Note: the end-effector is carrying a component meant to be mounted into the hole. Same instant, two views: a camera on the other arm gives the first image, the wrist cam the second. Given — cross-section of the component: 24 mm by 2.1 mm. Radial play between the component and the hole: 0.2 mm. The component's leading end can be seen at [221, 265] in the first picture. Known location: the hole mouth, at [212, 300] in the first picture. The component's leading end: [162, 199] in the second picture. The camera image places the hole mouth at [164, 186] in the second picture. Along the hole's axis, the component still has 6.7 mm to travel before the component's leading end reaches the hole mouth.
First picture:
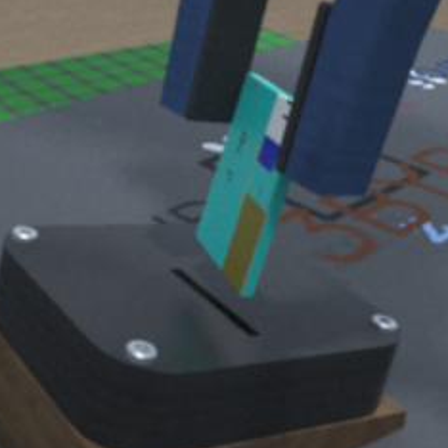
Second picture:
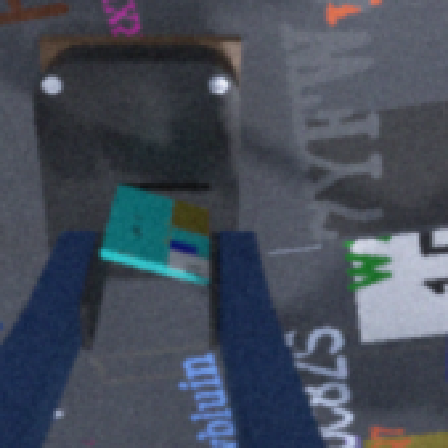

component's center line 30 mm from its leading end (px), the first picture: [274, 101]
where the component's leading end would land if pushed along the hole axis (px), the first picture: [212, 300]
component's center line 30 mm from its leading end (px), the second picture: [155, 262]
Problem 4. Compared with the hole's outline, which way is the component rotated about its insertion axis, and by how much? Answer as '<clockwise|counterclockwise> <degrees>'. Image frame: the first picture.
clockwise 18
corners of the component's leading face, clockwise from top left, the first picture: [195, 236], [205, 238], [251, 298], [240, 296]
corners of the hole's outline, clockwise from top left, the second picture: [117, 182], [210, 182], [210, 190], [118, 190]
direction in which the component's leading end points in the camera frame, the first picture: [-0.28, 0.94, 0.19]
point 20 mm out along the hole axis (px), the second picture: [159, 227]
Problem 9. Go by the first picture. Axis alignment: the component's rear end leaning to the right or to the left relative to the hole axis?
right
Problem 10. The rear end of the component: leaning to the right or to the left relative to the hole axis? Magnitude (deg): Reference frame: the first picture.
right, 3°
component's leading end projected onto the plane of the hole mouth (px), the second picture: [164, 186]
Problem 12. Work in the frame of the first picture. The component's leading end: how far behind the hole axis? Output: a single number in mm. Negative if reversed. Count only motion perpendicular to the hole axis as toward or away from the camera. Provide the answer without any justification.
0
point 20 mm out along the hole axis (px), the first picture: [240, 193]
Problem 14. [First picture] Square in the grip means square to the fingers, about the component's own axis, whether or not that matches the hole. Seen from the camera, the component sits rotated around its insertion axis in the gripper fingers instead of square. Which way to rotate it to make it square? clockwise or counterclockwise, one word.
counterclockwise
